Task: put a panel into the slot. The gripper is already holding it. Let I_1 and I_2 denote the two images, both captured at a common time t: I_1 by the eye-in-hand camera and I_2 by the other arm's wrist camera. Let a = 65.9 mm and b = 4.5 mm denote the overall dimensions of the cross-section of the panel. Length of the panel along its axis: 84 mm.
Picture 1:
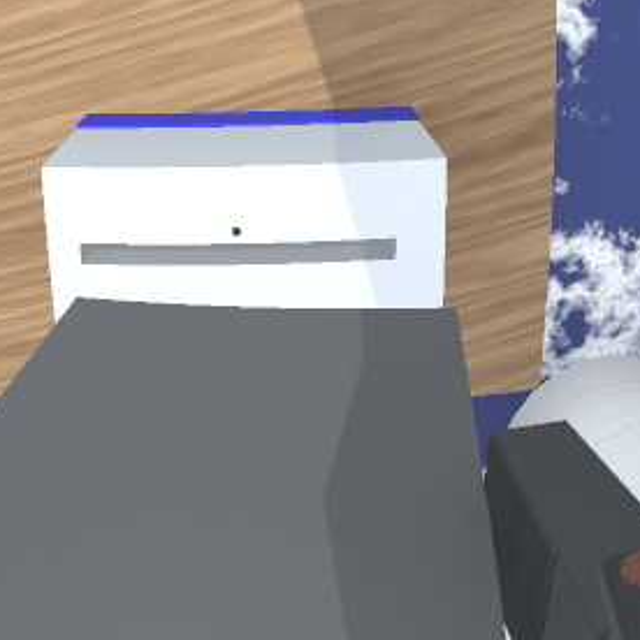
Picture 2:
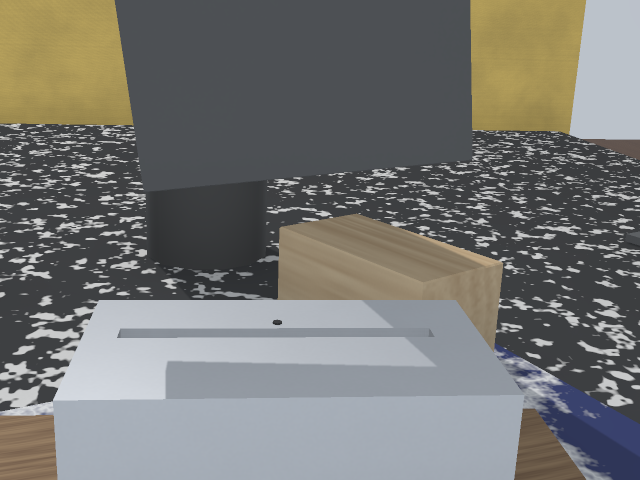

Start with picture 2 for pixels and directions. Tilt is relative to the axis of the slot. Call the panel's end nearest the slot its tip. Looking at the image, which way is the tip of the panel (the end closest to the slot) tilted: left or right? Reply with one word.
right
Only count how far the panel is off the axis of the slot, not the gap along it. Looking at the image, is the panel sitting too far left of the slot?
No
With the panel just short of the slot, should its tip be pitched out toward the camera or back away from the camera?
Out toward the camera
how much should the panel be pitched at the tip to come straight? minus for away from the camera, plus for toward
+2°
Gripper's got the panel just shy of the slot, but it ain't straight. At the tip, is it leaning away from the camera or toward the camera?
Away
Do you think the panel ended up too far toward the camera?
No
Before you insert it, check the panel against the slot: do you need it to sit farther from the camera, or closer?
Closer
